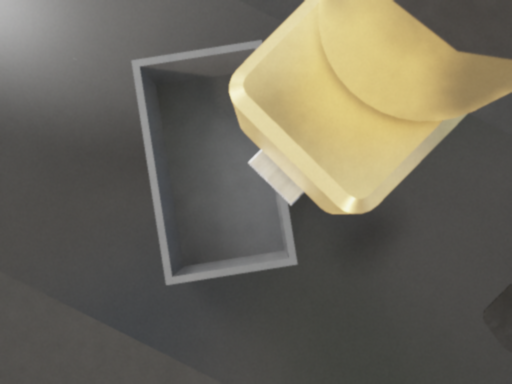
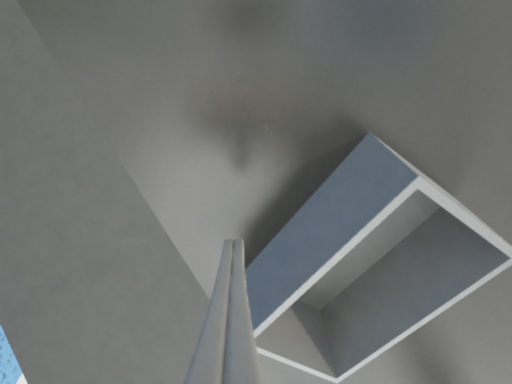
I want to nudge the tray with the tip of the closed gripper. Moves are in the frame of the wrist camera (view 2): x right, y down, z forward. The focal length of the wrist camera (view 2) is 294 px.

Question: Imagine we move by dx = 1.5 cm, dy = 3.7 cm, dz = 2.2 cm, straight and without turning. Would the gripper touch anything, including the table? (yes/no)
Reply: yes

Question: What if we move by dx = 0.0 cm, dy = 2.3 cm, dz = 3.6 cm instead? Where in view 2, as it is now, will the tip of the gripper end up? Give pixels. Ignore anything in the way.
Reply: [238, 272]

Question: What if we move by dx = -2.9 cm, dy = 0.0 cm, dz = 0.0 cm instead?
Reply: [172, 245]

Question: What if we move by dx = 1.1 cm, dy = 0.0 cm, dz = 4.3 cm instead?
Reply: [256, 233]

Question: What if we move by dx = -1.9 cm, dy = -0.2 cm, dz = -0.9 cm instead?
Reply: [189, 245]
